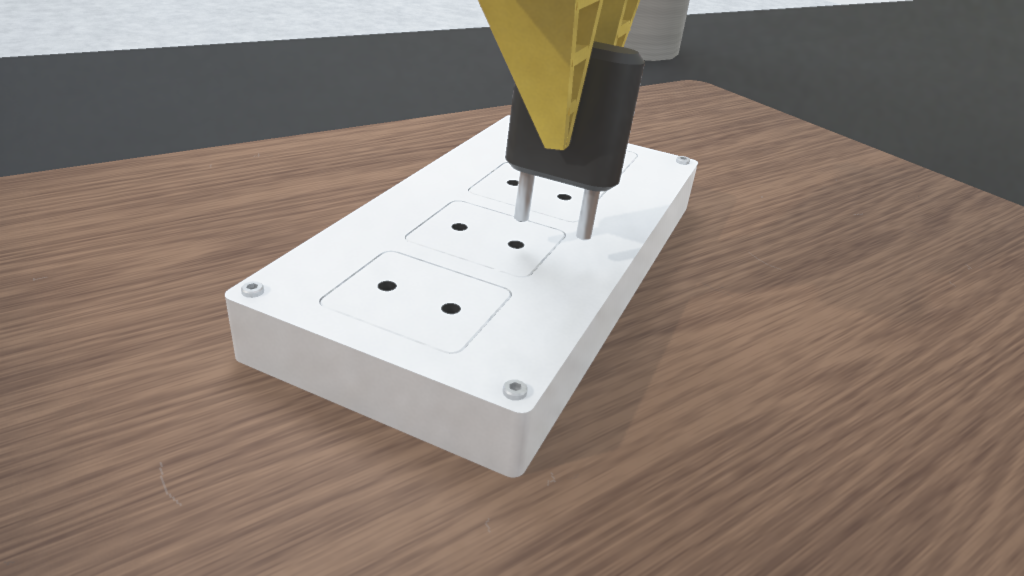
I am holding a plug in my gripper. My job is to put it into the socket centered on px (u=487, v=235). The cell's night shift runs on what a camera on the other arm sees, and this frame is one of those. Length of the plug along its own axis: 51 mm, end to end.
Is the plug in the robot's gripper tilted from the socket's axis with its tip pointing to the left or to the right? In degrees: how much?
left, 1.9°
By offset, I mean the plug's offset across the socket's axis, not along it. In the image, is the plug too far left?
No
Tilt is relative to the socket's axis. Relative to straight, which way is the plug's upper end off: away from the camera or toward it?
Its upper end is off away from the camera.
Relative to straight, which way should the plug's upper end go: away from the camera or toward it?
Its upper end should go toward the camera.
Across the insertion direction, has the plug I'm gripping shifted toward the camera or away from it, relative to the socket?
It has shifted toward the camera.
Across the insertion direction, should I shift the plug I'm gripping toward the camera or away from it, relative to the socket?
I should shift it away from the camera.
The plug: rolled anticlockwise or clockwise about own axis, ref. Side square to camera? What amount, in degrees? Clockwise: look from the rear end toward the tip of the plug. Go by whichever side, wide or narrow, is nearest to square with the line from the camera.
clockwise, 17.3°
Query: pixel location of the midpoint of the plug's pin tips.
(551, 228)
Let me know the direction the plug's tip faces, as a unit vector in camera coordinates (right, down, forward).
[-0.13, 0.87, 0.48]
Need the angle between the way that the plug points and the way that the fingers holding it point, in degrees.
9.1°
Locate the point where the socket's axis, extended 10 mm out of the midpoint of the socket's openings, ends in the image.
(489, 205)
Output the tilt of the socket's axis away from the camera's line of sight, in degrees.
61.1°
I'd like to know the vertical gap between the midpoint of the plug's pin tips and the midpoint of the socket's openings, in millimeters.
8.8 mm
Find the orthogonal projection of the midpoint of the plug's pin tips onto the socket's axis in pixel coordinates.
(489, 209)
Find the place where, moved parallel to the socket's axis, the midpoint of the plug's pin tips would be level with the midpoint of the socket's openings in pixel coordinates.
(548, 255)
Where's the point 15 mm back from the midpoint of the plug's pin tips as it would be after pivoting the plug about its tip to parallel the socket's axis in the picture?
(558, 179)
